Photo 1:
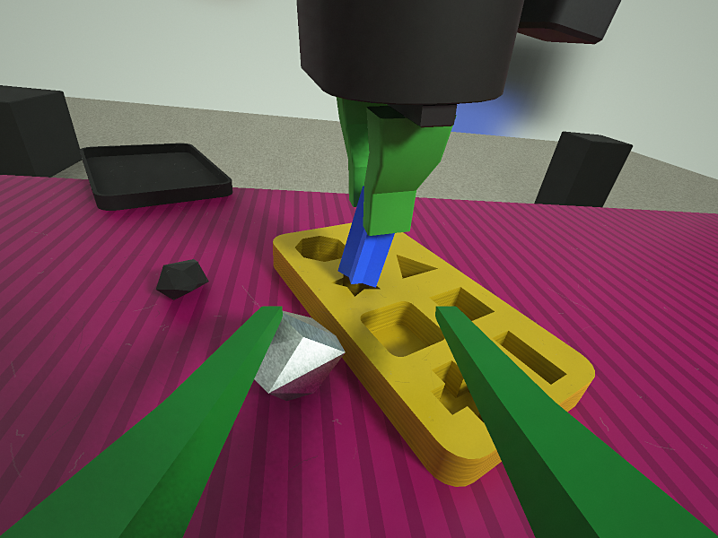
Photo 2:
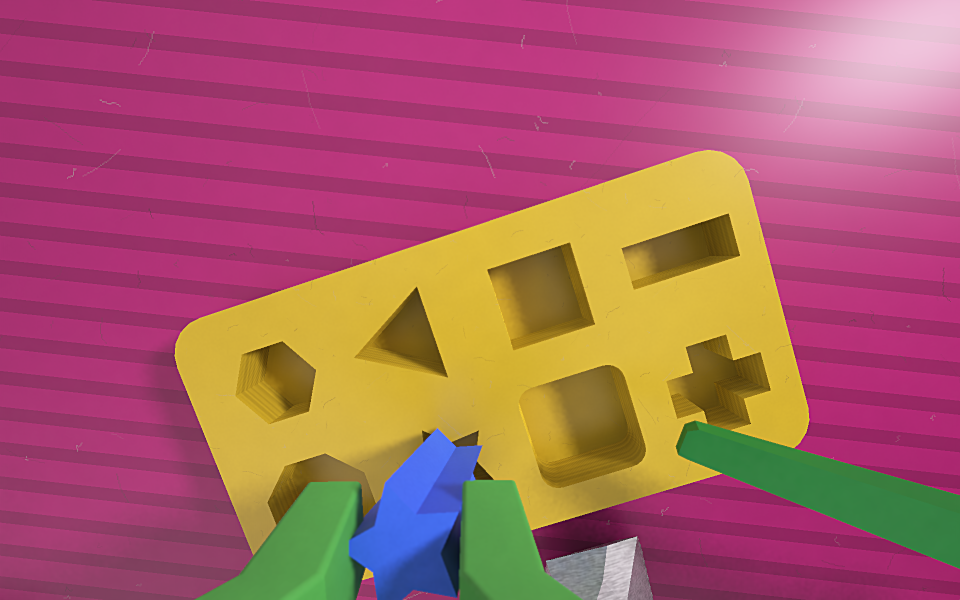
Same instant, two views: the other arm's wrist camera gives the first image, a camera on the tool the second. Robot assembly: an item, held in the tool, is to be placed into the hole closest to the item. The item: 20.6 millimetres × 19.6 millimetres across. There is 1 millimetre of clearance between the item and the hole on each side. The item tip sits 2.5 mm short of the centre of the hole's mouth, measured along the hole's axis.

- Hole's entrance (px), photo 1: [356, 281]
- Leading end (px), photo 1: [358, 277]
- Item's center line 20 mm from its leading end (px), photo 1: [370, 240]
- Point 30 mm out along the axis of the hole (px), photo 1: [363, 226]
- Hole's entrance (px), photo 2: [450, 467]
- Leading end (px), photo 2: [448, 468]
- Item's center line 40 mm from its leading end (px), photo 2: [408, 541]
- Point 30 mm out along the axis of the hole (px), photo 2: [437, 544]
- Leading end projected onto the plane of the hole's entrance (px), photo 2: [449, 464]
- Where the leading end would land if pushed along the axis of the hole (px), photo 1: [358, 281]

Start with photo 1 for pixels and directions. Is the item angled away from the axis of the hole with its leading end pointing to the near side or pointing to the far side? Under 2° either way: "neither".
Near side

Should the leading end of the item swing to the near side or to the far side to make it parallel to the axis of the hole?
Far side

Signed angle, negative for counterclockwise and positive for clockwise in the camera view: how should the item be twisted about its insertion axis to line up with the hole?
-18°

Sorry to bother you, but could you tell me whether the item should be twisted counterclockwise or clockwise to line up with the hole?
Counterclockwise

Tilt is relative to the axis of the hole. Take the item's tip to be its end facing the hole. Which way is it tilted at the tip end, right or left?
left

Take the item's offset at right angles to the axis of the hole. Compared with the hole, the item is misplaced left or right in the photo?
Right

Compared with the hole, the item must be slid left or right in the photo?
Left
